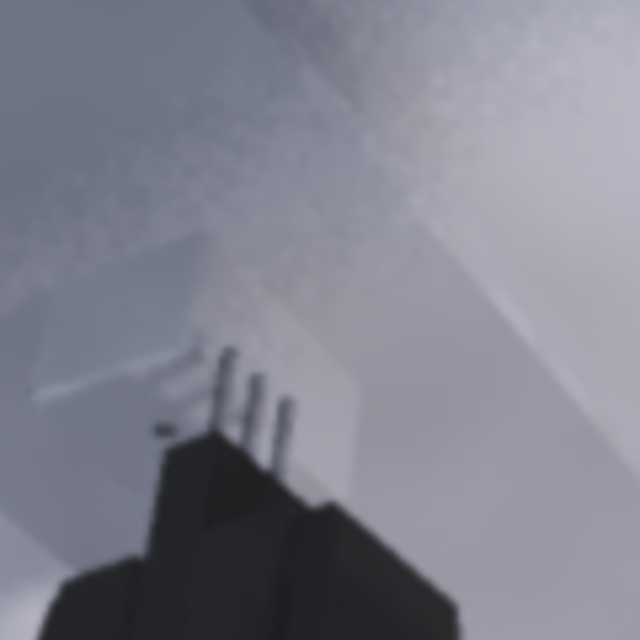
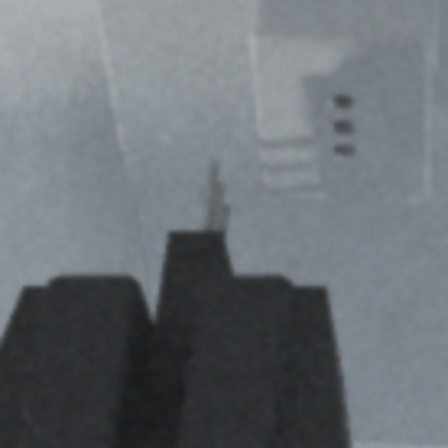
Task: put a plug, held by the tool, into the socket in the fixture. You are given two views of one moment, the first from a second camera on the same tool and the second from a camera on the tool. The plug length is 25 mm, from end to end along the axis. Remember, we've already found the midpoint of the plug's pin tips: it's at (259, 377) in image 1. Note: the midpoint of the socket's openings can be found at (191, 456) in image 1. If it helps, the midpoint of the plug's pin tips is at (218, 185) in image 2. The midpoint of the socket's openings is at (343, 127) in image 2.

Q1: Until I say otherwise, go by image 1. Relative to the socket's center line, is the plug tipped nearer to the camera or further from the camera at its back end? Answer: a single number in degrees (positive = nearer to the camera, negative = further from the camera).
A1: 0
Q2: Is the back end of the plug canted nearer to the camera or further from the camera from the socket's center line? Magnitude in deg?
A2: 0°
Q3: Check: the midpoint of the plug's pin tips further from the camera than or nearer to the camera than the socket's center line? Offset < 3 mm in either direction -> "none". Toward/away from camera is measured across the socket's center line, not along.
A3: Nearer
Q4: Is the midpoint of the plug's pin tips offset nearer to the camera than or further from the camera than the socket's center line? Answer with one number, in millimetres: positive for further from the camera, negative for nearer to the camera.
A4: -9.7
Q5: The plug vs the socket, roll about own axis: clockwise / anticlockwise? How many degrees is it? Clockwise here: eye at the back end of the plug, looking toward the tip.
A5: Anticlockwise, 4°
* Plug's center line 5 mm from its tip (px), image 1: (248, 450)
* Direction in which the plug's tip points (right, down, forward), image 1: [0.00, -0.80, 0.60]
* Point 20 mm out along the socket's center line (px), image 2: (319, 384)
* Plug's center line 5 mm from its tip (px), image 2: (209, 244)
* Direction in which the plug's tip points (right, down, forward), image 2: [0.00, -0.80, 0.60]
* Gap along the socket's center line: 1.1 mm
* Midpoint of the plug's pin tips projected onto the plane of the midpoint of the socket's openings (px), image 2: (220, 173)
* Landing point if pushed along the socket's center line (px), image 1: (261, 362)
